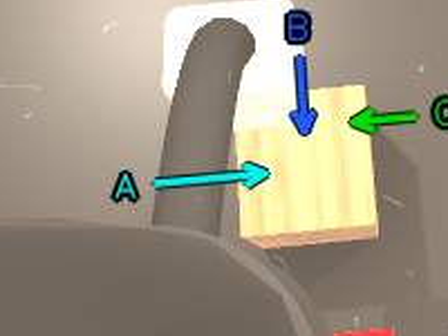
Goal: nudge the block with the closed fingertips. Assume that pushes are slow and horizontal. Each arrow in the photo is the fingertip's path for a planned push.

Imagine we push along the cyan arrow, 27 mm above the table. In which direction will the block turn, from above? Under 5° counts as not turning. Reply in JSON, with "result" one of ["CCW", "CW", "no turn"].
{"result": "no turn"}
